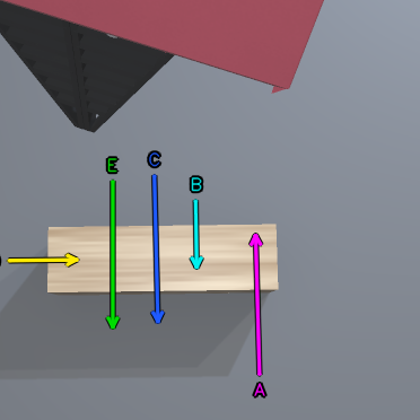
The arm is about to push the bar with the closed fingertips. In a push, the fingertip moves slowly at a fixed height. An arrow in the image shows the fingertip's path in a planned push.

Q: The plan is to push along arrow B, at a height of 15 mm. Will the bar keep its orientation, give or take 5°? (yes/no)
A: no
